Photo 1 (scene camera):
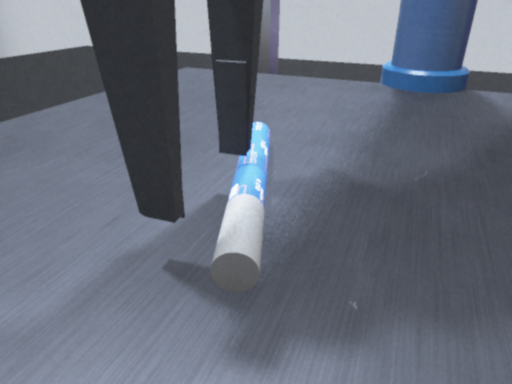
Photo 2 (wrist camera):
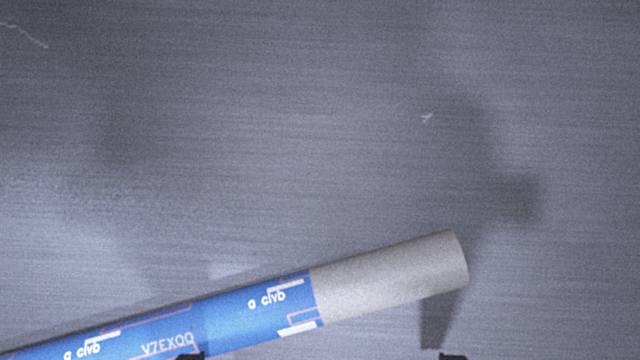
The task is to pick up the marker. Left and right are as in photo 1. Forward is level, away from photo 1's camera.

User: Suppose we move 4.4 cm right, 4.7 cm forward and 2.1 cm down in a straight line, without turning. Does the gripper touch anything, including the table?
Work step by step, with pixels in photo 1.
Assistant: Path of the gripper's tip: (205, 179) to (296, 178)
Height above the table: 2.0 cm to -0.1 cm
After 1.5 cm, a finger hits the marker at (252, 154).
Answer: Yes.
